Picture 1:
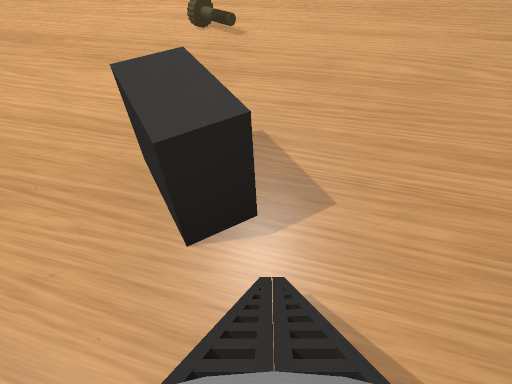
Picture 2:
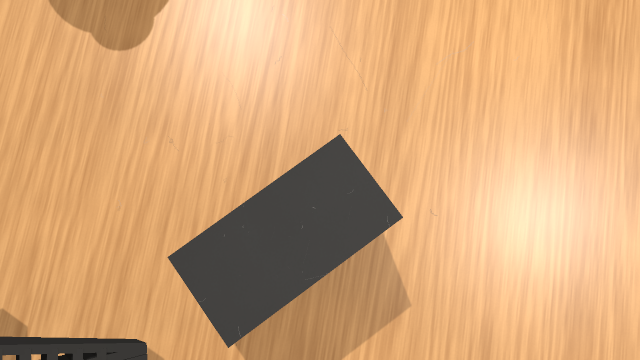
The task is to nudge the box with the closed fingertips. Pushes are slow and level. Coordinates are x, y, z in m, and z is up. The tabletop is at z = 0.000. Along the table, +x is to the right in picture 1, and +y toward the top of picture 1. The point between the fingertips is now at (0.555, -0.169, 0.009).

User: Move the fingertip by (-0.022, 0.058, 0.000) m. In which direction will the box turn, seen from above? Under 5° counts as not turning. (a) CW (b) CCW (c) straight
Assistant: b

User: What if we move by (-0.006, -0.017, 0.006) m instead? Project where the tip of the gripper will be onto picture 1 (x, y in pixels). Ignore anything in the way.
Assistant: (255, 342)

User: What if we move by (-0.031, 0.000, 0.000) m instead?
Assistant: (187, 301)
